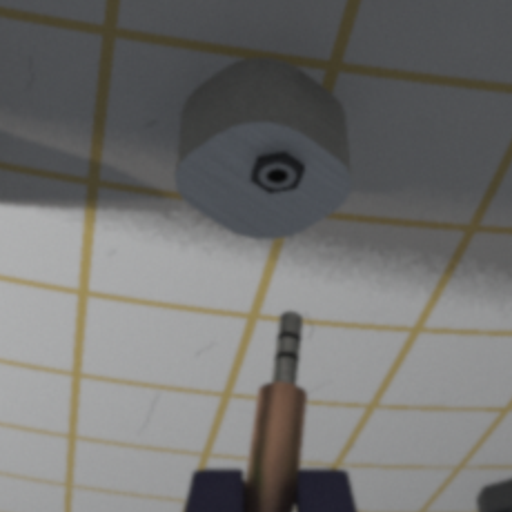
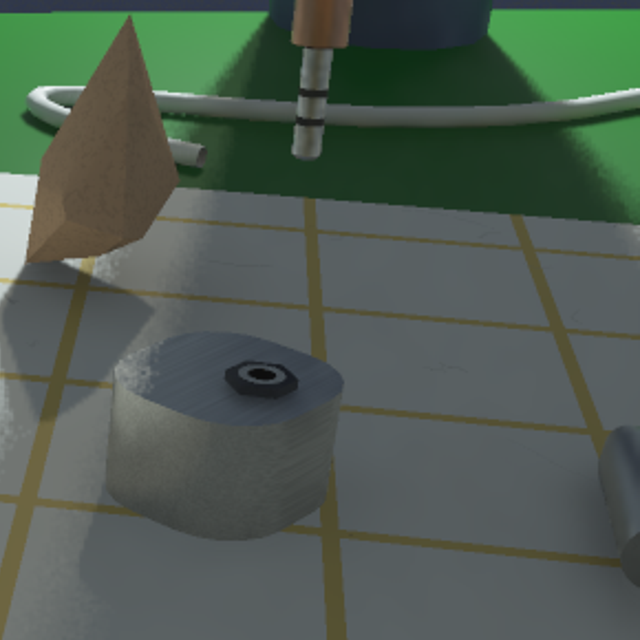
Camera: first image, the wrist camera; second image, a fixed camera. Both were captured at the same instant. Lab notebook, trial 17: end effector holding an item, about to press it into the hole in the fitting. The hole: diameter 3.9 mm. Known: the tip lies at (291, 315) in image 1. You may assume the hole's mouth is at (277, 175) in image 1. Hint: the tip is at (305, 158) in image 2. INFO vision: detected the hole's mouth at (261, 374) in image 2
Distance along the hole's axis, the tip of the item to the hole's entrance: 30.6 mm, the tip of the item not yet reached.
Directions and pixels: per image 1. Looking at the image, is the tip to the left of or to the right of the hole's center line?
right

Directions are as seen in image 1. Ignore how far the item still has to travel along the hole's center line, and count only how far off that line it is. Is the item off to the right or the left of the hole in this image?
The right

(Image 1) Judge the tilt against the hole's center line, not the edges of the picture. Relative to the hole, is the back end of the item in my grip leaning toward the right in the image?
No

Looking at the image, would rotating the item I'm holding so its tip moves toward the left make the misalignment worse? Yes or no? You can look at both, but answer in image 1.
No

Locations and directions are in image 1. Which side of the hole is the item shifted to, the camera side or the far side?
The camera side, 1 mm.

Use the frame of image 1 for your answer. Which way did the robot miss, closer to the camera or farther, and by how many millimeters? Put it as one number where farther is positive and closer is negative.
-1 mm
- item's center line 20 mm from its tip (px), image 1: (278, 430)
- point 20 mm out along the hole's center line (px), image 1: (278, 266)
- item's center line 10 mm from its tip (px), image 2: (315, 76)
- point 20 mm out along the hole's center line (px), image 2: (280, 233)
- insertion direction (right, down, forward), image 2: [-0.03, 0.87, 0.49]
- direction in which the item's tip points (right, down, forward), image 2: [-0.04, 0.92, 0.39]
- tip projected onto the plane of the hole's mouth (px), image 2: (275, 380)
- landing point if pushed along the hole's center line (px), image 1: (288, 170)
